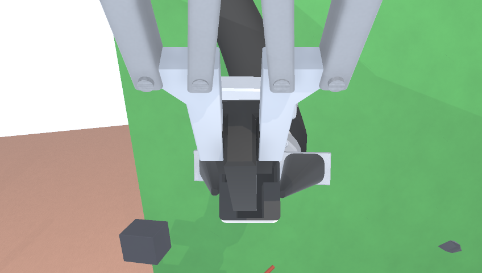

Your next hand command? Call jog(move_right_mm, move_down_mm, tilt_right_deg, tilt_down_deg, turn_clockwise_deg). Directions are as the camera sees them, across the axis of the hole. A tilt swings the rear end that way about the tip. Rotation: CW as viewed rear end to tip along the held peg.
jog(2.1, 0.6, 1, 14, 0)
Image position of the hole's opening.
(249, 189)
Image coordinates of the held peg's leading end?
(245, 185)
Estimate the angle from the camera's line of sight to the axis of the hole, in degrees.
4.0°
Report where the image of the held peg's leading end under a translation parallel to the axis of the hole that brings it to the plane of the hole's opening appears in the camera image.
(245, 188)
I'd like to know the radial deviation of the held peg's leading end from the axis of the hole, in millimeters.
2.2 mm
